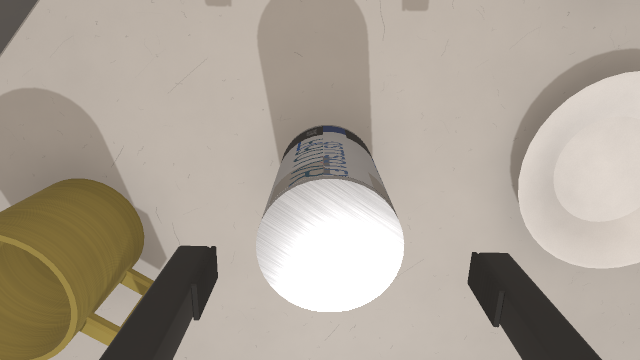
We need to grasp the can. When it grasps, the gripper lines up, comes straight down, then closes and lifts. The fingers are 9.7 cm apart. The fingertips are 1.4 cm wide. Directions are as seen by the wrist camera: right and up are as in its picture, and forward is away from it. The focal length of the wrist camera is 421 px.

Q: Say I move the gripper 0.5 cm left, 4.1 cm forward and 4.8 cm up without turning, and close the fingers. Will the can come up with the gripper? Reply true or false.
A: false

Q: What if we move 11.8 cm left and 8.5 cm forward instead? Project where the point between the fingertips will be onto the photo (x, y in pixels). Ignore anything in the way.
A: [133, 235]

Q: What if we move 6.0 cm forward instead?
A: [337, 241]

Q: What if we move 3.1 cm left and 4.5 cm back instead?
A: [239, 297]

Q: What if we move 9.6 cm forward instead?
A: [334, 233]

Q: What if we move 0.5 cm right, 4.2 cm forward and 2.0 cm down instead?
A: [349, 288]

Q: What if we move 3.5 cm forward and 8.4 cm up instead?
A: [339, 70]

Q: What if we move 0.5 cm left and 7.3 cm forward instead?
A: [326, 238]

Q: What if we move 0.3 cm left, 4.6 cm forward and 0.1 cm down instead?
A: [331, 248]
